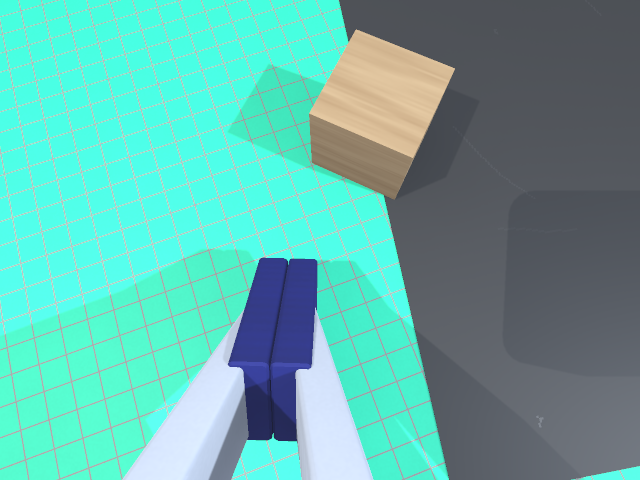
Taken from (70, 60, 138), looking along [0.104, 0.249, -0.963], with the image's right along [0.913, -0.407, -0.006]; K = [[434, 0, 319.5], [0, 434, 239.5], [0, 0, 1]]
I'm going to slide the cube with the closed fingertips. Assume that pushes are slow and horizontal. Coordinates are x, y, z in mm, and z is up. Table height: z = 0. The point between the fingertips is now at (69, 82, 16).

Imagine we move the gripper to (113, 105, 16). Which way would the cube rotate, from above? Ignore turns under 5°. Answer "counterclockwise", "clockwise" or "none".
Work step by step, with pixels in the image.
The push goes from (289, 290) to (391, 161).
In the image, it goes mostly up.
The center of mass is at (376, 120).
The push's line passes right of the center of mass.
Pushing up, right of the center of mass, turns it counterclockwise.
Answer: counterclockwise

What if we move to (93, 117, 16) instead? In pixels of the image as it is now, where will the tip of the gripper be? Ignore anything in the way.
(316, 155)

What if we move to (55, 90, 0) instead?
(241, 292)

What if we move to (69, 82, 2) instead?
(292, 297)

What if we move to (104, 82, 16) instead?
(399, 242)
